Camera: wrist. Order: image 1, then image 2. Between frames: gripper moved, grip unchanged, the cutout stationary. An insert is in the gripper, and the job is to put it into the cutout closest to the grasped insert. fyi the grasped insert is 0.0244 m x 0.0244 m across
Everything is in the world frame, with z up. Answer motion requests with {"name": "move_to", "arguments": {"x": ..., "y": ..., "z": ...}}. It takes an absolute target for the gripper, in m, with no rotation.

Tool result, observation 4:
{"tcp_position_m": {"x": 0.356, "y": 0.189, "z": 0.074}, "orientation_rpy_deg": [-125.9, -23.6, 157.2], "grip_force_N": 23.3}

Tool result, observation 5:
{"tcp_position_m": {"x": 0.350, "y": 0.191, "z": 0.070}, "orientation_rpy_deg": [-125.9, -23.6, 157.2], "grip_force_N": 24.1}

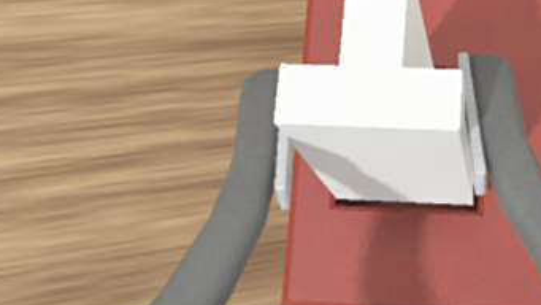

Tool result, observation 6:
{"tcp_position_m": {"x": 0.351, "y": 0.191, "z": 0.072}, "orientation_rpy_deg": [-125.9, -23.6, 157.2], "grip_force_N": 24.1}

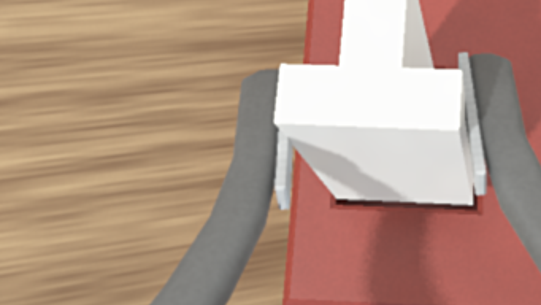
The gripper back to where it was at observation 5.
{"name": "move_to", "arguments": {"x": 0.350, "y": 0.191, "z": 0.070}}
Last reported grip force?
24.1 N
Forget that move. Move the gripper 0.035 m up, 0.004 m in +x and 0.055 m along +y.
{"name": "move_to", "arguments": {"x": 0.355, "y": 0.246, "z": 0.107}}
